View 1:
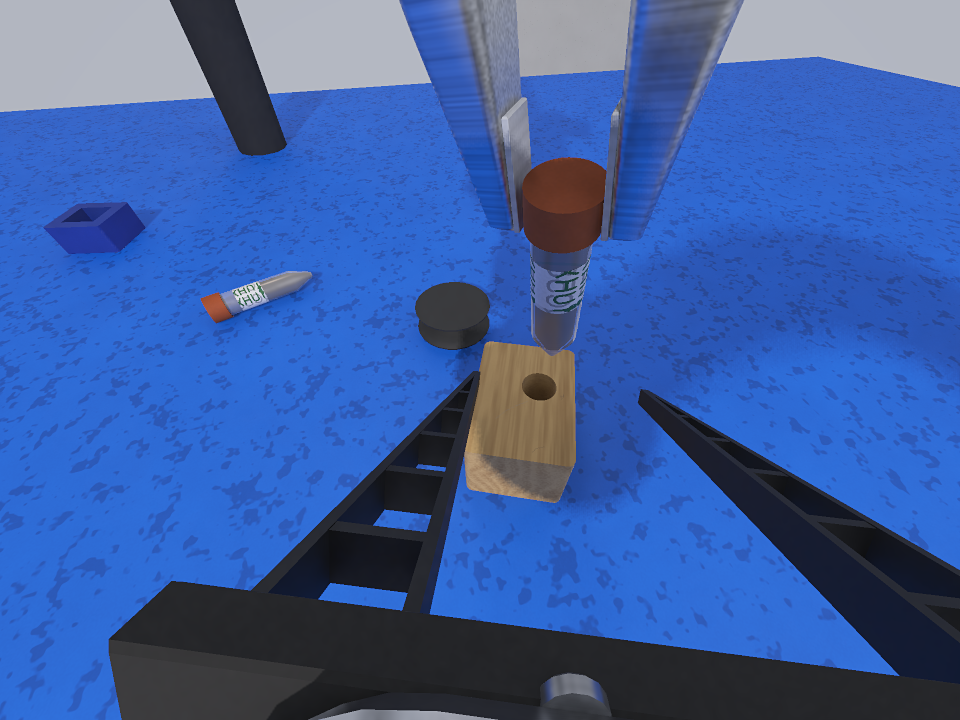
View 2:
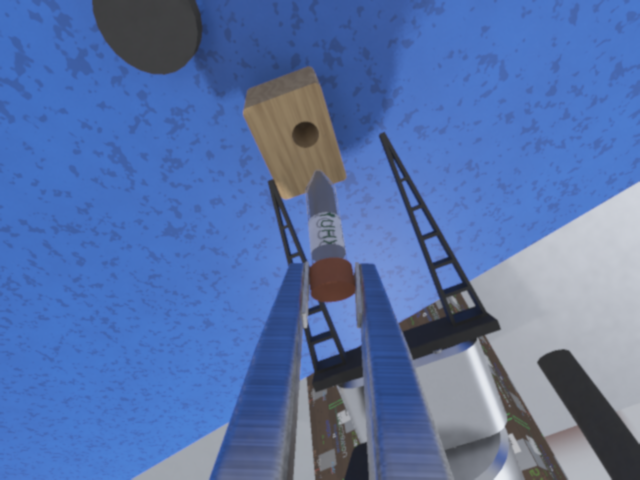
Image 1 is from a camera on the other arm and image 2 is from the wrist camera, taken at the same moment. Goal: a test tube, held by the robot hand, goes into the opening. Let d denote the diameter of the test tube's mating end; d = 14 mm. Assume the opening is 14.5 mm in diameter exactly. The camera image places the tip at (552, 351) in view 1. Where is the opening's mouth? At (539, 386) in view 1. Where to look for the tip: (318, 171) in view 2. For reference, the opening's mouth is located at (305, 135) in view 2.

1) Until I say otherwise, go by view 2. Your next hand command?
Swing the test tube's back end 4 deg right and 14 deg to the near side, pivoting on its tip. Shift the test tube 2 mm left and 7 mm to the near side. Then guide it straight in.
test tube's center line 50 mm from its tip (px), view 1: (561, 240)
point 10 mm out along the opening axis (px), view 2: (307, 142)
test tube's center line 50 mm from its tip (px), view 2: (329, 259)
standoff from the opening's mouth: 30 mm
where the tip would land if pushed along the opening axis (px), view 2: (312, 146)
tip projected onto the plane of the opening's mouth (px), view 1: (541, 400)

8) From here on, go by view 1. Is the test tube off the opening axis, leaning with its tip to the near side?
no

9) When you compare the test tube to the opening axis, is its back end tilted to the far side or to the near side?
near side
